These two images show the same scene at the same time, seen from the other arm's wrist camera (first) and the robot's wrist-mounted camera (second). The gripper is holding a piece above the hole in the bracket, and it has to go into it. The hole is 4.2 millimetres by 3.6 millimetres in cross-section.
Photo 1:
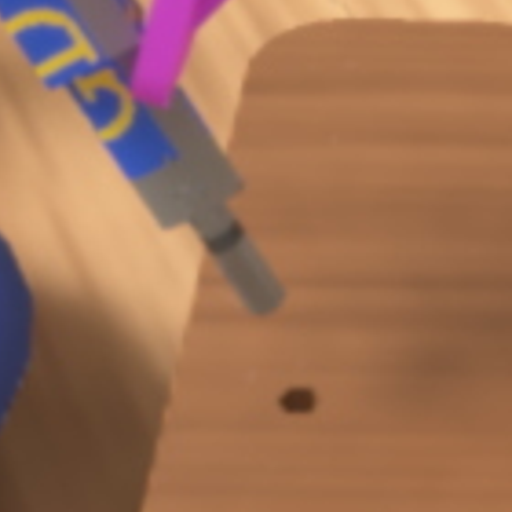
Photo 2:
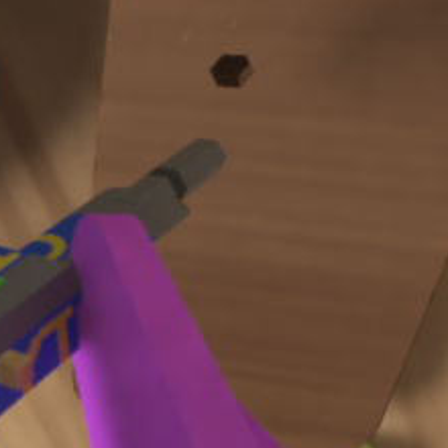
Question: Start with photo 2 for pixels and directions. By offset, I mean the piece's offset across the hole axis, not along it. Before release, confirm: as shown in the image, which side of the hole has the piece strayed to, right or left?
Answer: Left

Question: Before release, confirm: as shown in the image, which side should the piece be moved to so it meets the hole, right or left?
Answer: Right

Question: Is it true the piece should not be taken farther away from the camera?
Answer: Yes

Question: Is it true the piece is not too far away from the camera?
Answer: No

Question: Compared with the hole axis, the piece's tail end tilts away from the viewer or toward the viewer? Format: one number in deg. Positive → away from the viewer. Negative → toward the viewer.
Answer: -10

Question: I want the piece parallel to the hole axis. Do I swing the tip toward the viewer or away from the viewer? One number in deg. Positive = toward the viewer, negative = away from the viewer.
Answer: +10

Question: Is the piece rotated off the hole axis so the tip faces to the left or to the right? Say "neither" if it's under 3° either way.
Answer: Right

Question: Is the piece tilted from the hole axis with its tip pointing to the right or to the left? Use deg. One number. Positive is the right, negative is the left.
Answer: +26

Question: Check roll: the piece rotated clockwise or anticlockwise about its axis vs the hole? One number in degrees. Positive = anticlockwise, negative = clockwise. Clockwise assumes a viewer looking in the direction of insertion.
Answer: +12
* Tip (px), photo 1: (269, 304)
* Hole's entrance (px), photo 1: (299, 400)
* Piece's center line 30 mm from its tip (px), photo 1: (84, 30)
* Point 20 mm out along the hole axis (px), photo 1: (284, 226)
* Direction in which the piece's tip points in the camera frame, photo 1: [0.43, 0.75, 0.50]
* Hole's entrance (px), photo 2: (231, 71)
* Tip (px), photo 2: (208, 154)
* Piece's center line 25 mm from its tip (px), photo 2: (47, 275)
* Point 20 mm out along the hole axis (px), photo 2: (231, 188)
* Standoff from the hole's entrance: 12.6 mm
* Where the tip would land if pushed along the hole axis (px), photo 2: (210, 85)
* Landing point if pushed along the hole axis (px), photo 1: (279, 412)
